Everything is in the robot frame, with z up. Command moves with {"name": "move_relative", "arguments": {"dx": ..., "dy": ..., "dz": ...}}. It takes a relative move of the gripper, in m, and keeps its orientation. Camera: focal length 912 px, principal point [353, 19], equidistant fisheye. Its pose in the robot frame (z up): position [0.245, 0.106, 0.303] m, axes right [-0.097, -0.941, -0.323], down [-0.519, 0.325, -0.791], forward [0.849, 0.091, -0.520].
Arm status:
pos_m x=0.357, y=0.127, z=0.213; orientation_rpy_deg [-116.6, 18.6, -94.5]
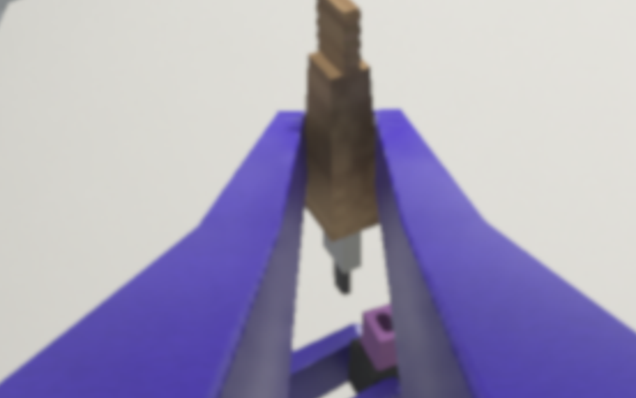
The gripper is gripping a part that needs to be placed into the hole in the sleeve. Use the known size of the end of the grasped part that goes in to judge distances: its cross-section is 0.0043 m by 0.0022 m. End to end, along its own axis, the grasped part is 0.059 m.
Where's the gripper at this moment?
x=0.357, y=0.127, z=0.213
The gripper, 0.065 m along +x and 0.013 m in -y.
{"name": "move_relative", "arguments": {"dx": 0.065, "dy": -0.013, "dz": 0.000}}
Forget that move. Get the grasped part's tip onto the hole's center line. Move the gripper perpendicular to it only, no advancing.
{"name": "move_relative", "arguments": {"dx": 0.000, "dy": -0.008, "dz": -0.003}}
